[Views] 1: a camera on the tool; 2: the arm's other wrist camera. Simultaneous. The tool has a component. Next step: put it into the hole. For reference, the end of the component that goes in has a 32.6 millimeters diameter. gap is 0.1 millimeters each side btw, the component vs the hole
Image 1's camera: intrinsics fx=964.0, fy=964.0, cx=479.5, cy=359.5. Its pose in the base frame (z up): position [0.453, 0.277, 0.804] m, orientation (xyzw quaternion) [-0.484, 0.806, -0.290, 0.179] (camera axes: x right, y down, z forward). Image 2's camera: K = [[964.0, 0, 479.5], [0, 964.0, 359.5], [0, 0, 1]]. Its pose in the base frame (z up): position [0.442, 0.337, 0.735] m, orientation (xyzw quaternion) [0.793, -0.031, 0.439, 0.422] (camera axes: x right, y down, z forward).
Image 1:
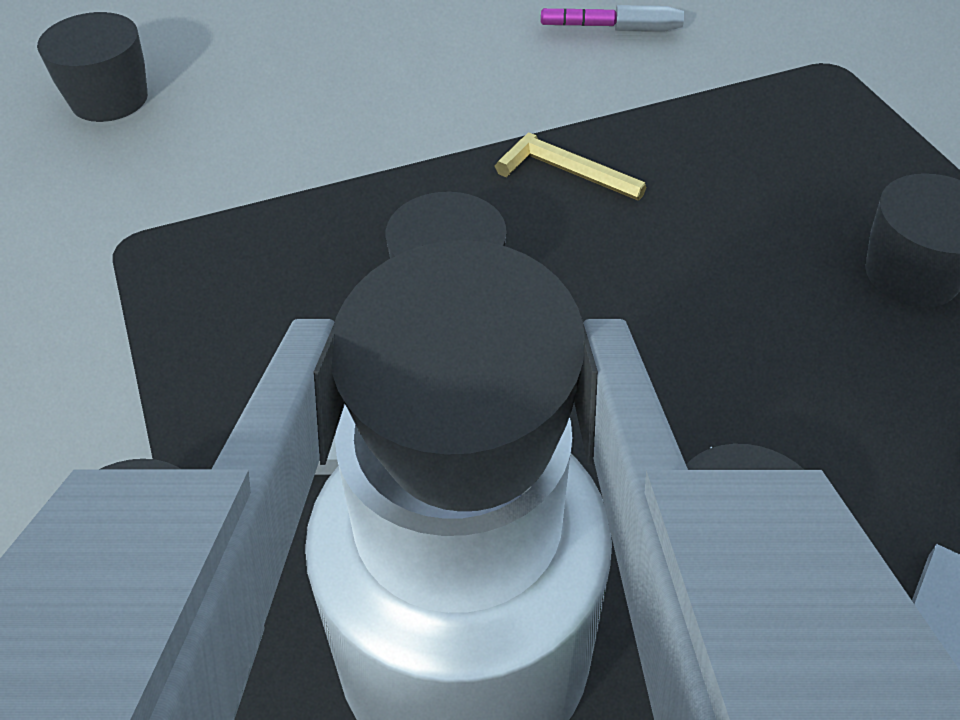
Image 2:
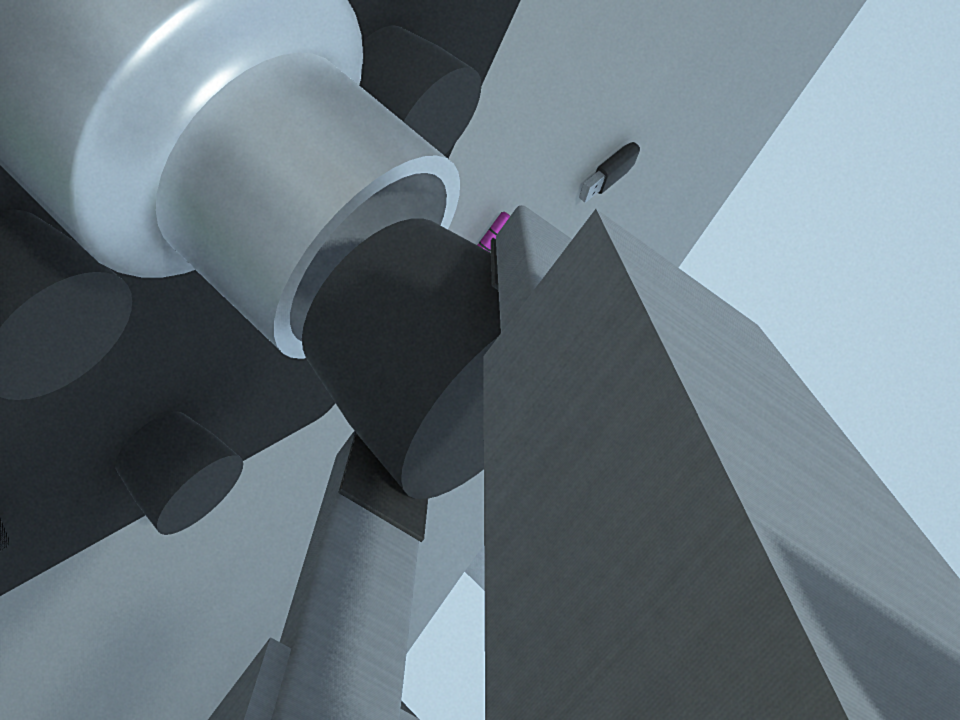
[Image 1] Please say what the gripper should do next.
Swing the component's rear end 3 deg to the right and 7 deg away from the viewer, pivoting on its leading end. Move the component 2.2 mm to the left and 3.7 mm away from the viewer. Then slide it straight in.
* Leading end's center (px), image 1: (467, 428)
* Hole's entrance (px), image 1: (453, 431)
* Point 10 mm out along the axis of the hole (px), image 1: (451, 394)
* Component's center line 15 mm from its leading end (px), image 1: (461, 379)
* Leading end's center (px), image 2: (377, 297)
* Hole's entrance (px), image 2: (371, 261)
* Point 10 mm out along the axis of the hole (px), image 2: (417, 302)
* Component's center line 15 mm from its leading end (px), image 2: (445, 359)
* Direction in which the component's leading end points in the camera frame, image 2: [-0.69, -0.62, 0.39]
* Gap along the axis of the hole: 5.8 mm
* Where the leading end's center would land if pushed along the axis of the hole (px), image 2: (351, 273)
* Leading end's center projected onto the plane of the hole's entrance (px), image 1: (468, 449)

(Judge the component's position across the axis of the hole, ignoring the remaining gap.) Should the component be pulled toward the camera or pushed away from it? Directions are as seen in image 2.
pushed
